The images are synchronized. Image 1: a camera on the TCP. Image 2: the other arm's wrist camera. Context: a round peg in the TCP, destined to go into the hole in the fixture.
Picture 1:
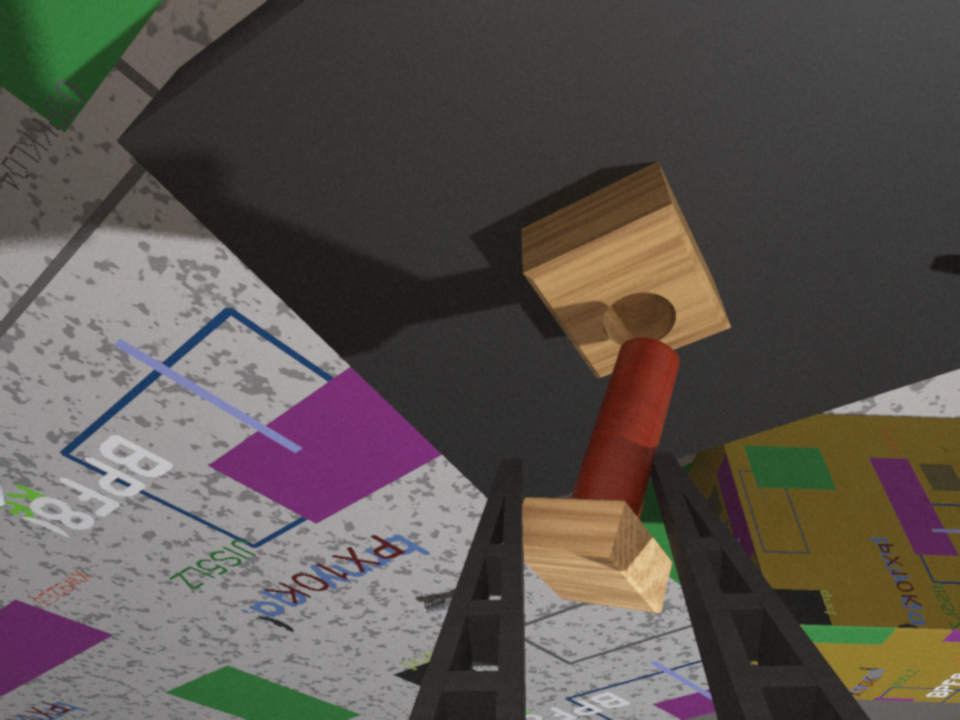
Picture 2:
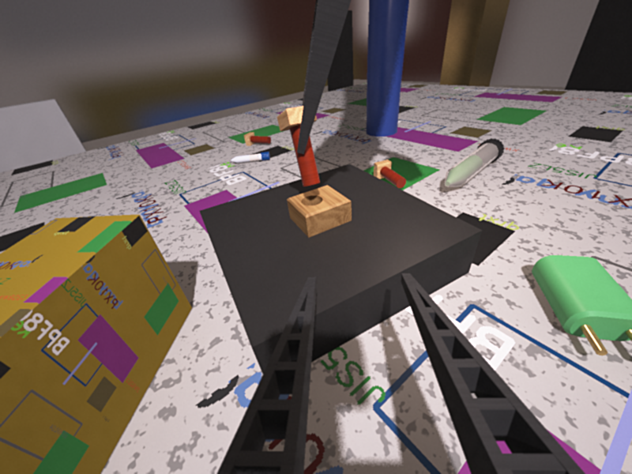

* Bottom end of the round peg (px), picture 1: [648, 357]
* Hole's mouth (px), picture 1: [639, 320]
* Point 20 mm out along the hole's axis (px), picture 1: [654, 391]
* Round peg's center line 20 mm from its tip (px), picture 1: [623, 442]
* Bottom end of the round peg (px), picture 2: [311, 184]
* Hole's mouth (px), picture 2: [311, 200]
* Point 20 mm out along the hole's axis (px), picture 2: [308, 173]
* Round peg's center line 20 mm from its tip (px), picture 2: [304, 153]
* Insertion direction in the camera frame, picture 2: [0.10, 0.80, 0.59]
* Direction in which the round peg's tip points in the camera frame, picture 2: [0.22, 0.94, 0.26]
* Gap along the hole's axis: 1.2 cm
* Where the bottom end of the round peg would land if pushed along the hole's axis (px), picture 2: [313, 200]
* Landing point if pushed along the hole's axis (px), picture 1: [639, 316]
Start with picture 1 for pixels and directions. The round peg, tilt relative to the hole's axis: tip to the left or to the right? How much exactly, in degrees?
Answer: Right, 22°
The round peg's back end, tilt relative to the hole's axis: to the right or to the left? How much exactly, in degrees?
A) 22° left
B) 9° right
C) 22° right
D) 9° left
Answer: A
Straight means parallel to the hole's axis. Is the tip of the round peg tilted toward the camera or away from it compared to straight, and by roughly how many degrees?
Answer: Toward the camera, 2°
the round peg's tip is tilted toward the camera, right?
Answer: yes
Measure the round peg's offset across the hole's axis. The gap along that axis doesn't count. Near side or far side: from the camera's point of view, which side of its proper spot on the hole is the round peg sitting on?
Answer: Near side
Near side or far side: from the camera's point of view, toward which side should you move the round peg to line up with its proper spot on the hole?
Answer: Far side
